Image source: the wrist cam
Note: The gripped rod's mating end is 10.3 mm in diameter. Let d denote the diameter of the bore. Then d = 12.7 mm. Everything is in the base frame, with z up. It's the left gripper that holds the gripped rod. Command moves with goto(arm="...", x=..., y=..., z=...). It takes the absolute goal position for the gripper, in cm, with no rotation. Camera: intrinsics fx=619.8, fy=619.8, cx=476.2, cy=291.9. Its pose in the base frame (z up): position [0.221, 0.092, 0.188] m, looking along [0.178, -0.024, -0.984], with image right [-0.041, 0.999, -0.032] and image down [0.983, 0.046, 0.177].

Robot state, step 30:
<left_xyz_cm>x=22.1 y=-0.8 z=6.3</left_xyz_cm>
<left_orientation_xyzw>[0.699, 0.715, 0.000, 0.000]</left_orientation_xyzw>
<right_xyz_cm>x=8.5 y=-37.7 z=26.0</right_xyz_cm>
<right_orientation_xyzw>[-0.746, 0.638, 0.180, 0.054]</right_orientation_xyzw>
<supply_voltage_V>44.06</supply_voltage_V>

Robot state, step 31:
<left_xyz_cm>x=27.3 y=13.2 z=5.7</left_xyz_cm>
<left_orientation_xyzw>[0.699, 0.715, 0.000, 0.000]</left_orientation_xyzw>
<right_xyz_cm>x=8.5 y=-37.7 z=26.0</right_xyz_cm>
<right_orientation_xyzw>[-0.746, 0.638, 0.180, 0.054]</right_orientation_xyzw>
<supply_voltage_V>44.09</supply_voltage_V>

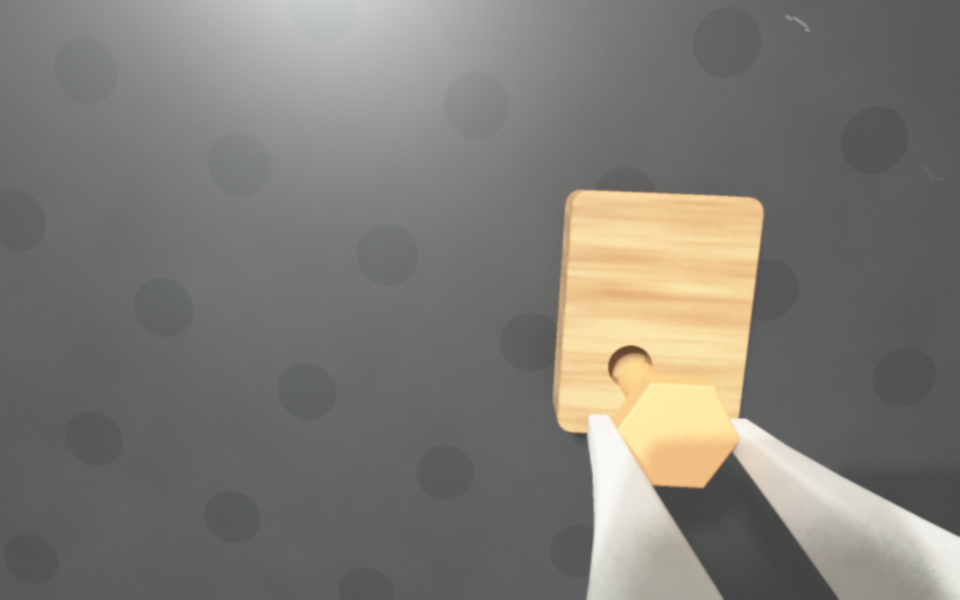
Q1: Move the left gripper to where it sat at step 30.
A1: goto(arm="left", x=22.1, y=-0.8, z=6.3)
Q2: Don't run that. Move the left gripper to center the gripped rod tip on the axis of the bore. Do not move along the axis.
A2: goto(arm="left", x=27.3, y=13.2, z=5.7)
